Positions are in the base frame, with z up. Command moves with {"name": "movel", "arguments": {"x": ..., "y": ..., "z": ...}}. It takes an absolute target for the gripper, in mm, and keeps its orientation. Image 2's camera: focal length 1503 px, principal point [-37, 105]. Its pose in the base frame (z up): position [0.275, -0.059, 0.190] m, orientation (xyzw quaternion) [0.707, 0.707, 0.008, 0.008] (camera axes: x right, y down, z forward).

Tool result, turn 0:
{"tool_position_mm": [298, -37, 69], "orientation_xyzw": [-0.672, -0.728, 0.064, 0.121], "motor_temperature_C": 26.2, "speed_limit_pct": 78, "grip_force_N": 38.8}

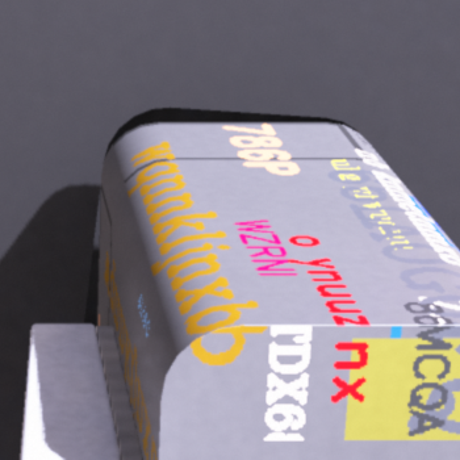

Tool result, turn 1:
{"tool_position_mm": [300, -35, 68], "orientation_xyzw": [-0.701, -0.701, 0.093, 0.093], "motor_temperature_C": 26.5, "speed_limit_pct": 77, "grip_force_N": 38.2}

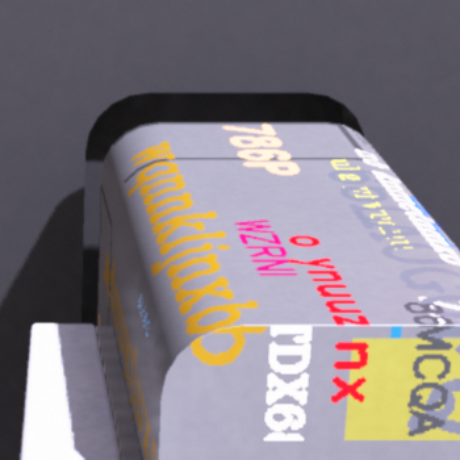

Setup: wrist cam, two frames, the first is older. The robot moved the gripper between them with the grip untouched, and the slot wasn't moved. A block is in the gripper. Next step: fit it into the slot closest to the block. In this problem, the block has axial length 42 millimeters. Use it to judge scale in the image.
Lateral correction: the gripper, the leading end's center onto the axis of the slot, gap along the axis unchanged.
{"name": "movel", "arguments": {"x": 300, "y": -35, "z": 68}}
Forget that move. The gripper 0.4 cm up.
{"name": "movel", "arguments": {"x": 300, "y": -35, "z": 72}}
